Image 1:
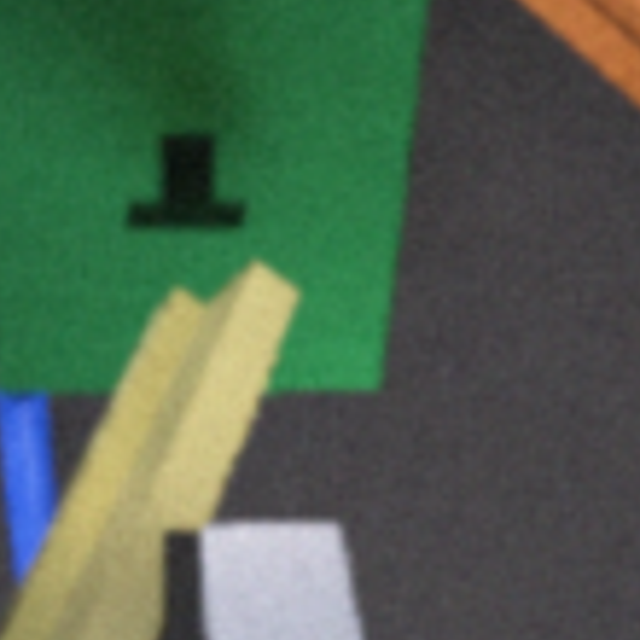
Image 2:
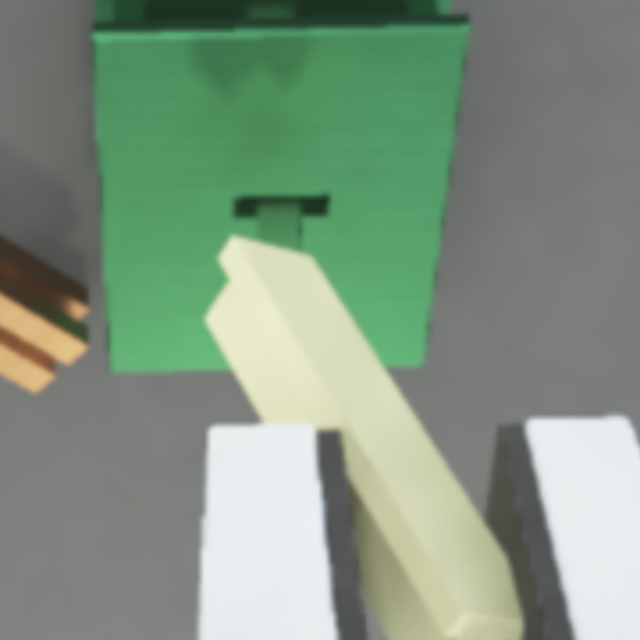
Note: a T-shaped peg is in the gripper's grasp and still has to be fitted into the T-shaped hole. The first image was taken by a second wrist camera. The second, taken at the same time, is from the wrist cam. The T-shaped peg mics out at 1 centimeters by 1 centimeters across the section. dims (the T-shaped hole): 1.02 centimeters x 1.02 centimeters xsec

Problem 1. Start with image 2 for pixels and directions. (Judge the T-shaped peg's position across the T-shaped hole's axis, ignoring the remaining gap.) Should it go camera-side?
No.
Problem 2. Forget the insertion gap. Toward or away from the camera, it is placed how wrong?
Too much toward the camera
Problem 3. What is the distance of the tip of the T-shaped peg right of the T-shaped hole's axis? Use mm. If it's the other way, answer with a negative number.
-4.0
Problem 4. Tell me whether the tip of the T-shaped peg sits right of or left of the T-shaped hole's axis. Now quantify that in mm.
4.0 mm left
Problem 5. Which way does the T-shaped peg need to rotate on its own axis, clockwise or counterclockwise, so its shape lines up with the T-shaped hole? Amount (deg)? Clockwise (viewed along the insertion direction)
32° counterclockwise
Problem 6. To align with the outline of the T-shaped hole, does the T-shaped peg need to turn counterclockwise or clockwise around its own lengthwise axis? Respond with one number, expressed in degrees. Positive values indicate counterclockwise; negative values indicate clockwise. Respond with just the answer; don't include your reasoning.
32
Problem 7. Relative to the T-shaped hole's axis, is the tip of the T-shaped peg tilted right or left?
left
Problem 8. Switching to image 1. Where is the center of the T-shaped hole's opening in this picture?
(187, 181)
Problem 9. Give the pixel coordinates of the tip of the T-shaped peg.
(244, 304)
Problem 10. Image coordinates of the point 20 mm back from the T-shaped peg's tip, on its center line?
(165, 481)
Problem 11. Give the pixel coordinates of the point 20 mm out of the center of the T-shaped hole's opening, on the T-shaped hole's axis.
(196, 343)
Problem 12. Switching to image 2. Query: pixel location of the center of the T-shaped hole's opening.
(279, 232)
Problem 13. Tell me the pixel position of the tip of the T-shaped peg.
(245, 282)
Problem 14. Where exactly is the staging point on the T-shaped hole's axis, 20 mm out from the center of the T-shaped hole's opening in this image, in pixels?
(290, 366)
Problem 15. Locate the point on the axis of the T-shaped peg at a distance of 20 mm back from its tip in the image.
(325, 414)
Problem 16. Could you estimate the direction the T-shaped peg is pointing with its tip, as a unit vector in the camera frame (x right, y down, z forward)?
[-0.34, -0.70, 0.63]
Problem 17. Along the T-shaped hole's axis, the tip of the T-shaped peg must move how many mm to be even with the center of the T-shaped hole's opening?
11.6 mm
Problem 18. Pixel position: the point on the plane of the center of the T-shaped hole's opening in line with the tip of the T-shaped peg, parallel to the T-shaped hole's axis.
(240, 206)
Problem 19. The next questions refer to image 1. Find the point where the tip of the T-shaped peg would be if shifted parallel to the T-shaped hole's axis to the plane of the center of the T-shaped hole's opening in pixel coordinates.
(236, 215)
